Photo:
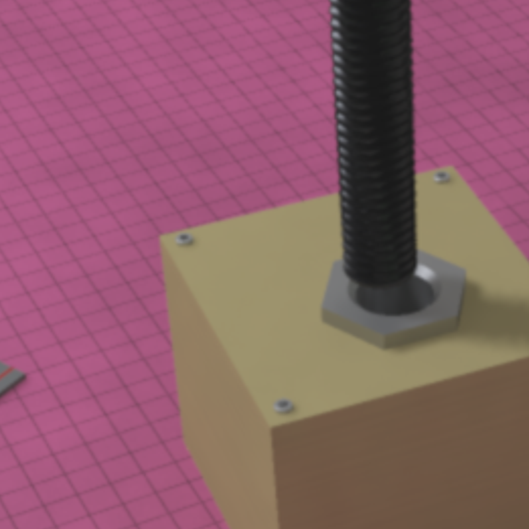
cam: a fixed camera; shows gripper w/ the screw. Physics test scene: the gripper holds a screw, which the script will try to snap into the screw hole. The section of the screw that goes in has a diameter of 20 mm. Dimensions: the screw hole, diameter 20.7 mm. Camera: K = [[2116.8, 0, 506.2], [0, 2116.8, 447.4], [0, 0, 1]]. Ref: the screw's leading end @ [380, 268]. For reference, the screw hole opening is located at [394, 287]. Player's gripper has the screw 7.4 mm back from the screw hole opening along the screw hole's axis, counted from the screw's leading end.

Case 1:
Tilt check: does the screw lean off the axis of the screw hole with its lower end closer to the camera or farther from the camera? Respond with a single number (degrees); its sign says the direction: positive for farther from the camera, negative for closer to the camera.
0
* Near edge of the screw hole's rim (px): [395, 311]
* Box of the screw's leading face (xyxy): [345, 248, 415, 288]
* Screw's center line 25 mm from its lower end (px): [377, 187]
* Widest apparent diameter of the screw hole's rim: 79 px
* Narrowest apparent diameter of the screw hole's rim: 46 px
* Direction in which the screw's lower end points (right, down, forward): [-0.01, 0.76, 0.65]
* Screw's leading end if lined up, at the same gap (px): [393, 264]
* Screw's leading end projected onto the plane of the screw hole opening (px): [381, 291]
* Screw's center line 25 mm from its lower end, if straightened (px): [377, 187]
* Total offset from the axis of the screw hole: 3.7 mm
